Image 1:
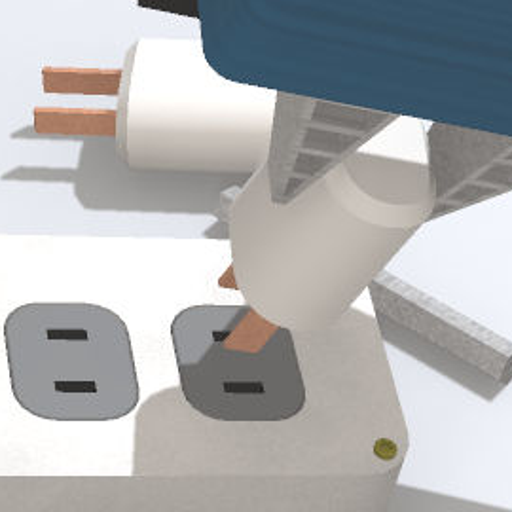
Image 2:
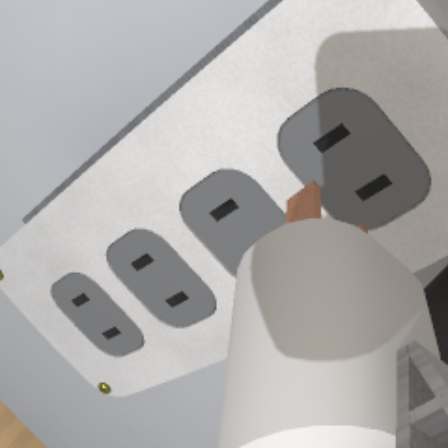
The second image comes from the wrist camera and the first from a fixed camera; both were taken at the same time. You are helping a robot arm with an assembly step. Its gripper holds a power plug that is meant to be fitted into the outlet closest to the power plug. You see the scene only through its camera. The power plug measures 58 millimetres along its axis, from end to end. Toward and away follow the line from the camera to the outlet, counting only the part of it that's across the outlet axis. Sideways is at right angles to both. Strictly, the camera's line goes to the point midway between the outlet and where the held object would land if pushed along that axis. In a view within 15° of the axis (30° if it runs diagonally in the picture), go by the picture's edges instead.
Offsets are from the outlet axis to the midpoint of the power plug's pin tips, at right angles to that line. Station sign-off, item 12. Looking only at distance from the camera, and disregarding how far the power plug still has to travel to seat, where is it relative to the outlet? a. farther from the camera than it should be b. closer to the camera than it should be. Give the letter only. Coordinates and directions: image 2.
a
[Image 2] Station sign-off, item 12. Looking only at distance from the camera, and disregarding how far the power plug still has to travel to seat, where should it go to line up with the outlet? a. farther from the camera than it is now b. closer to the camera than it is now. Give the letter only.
b
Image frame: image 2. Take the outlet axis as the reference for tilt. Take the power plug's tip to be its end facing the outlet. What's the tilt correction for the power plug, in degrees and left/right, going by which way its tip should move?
17° right
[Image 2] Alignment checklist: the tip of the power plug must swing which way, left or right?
right
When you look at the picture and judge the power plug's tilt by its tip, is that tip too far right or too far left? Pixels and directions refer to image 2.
The tip is too far left.
